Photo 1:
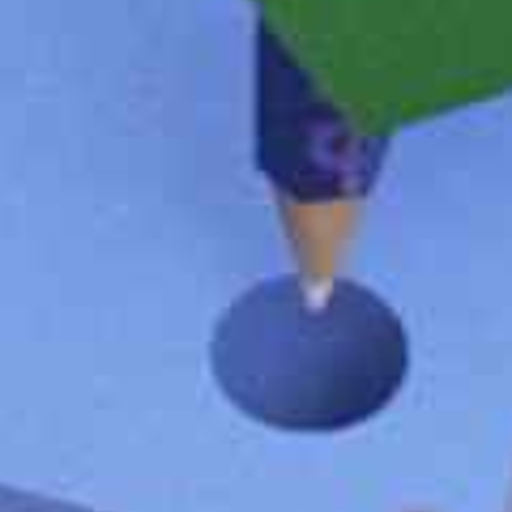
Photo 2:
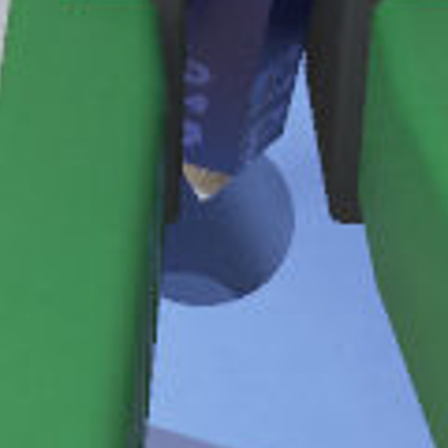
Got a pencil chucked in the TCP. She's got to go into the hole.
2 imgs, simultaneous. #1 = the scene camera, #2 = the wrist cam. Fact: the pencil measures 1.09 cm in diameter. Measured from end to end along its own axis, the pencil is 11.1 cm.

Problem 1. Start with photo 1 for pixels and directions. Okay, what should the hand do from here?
It's lined up and straight, so slide it straight in.
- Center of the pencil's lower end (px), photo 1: (315, 305)
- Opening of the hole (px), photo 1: (309, 351)
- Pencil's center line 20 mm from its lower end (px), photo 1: (323, 143)
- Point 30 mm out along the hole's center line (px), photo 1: (320, 113)
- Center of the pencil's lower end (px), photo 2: (203, 194)
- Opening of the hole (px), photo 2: (200, 215)
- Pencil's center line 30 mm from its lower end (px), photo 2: (227, 61)
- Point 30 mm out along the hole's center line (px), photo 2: (220, 89)
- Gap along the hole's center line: 6.6 mm
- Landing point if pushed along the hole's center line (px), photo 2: (199, 218)
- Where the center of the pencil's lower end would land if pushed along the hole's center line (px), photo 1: (313, 352)
